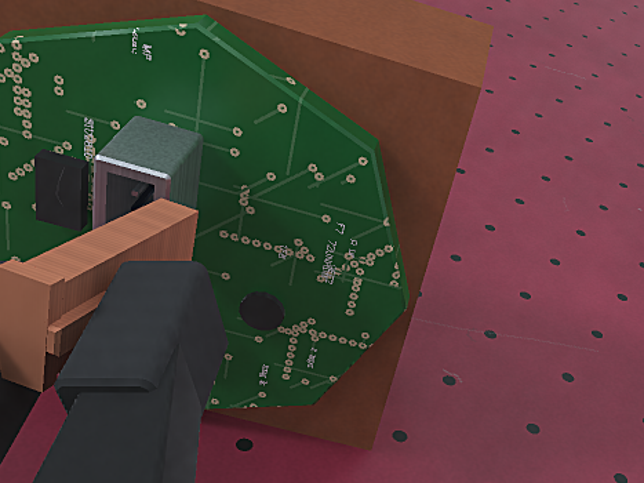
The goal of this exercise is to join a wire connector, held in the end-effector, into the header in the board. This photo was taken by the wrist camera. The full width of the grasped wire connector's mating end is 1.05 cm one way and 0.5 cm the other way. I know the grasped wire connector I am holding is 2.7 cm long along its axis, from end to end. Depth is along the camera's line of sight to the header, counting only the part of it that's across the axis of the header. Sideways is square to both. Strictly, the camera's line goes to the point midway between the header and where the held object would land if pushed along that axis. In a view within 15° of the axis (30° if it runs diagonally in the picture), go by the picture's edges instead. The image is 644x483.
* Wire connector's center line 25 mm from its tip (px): [36, 321]
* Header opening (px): [128, 216]
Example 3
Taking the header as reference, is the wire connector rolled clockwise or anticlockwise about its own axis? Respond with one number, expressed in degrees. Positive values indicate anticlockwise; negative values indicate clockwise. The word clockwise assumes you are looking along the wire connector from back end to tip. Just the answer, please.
3
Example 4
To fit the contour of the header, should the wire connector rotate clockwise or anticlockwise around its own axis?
Clockwise
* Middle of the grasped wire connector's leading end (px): [176, 242]
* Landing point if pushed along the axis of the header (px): [182, 232]
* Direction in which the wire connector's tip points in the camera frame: [0.19, -0.34, 0.92]
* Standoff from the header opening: 2.2 mm
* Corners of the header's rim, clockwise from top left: [106, 171], [154, 185], [149, 257], [104, 245]
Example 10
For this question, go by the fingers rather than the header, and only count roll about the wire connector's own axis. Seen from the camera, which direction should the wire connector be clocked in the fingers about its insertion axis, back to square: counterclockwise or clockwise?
counterclockwise
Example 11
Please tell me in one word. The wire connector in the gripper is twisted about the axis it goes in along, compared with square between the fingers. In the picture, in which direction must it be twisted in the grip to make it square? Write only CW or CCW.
CCW
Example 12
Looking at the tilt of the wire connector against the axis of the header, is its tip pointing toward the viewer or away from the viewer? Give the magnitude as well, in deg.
Away, 5 deg
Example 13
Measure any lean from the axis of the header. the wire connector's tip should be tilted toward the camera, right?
yes
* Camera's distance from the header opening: 11.8 cm
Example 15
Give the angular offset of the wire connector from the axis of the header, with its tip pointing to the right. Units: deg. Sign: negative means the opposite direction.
15
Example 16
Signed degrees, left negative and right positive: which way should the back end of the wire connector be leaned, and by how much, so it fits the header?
+15°
